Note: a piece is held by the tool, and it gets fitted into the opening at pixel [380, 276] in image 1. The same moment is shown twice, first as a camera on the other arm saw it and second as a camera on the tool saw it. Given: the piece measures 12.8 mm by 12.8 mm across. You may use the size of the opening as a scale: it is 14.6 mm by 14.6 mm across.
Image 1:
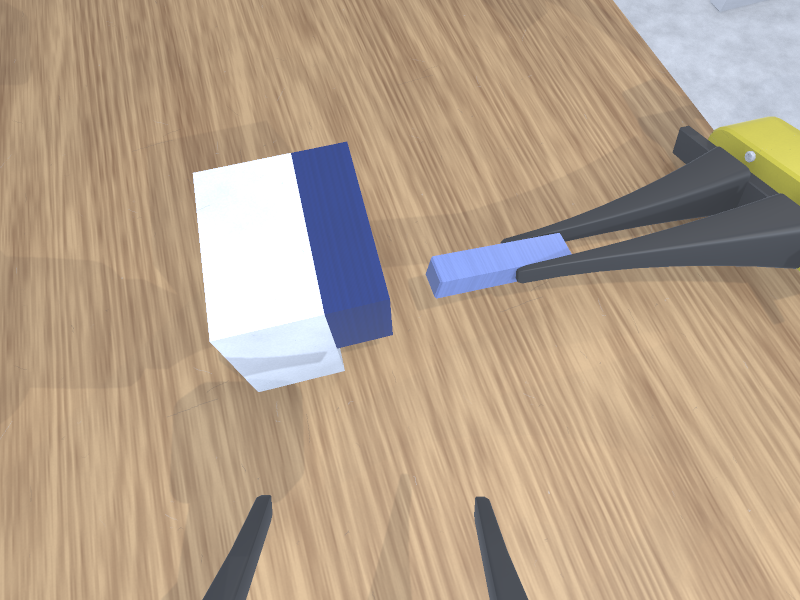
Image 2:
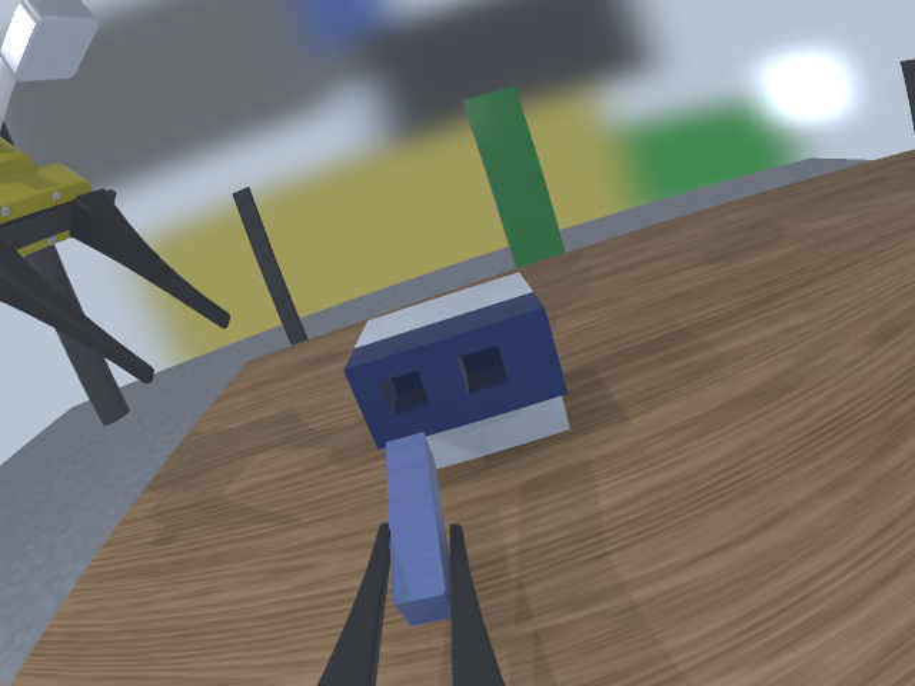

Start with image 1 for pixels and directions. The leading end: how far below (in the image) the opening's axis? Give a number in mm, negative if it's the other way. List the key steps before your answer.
Leading end at (432, 278), opening at (380, 276)
Gap along the axis ≈ 21.3 mm
Pushed straight in, it lands at (382, 289)
Its miss has a component of 13.7 px down in the image
Scale that way ≈ 2.51 px/mm
Offset = 13.7 / 2.51 = 5.5 mm
Answer: 5.5
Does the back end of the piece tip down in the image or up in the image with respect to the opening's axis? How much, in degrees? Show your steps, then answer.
Leading end at (432, 278)
50 mm back along its center line: (537, 257)
If it were straight, that would be at (547, 251)
The difference has a component of 4.1 px down in the image
At about 2.33 px/mm, that's 4.1 / 2.33 = 1.8 mm
Its back end leans asin(1.8 / 50) = 2° that way, so its leading end points up in the image
Answer: Down, 2°
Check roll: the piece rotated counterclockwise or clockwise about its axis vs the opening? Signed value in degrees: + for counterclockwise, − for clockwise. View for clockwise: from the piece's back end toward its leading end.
-2
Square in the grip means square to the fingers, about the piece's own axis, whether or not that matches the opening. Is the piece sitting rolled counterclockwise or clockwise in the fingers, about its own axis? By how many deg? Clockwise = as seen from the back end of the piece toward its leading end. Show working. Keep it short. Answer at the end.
Across its leading end, its midline runs from (428, 266) to (437, 289)
Square in the fingers, that would run from (427, 269) to (437, 287)
So it's rolled about 16° counterclockwise
Answer: Counterclockwise, 16°
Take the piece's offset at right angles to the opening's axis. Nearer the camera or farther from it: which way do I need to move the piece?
Nearer the camera.
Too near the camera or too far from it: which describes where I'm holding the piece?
Too far from it.
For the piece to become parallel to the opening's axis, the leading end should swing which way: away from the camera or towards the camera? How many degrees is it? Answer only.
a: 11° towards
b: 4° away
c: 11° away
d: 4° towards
c
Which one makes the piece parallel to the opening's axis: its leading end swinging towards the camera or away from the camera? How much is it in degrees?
Away, 11°
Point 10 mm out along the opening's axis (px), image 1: (405, 270)
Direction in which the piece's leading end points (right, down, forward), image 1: [-0.94, 0.19, -0.28]
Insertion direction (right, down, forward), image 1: [-0.97, 0.23, -0.10]
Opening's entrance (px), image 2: (405, 394)
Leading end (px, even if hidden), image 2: (410, 450)
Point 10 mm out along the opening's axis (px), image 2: (402, 406)
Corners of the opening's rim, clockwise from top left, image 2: (378, 382), (417, 370), (430, 405), (393, 416)
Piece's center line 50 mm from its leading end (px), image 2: (422, 572)
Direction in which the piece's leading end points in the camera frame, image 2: [-0.12, -0.45, 0.88]
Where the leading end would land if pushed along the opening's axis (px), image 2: (413, 420)
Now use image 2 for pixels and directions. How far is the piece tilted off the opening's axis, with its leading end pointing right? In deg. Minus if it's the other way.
-8
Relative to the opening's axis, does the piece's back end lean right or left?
Right
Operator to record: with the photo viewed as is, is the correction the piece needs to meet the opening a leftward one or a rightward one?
Leftward
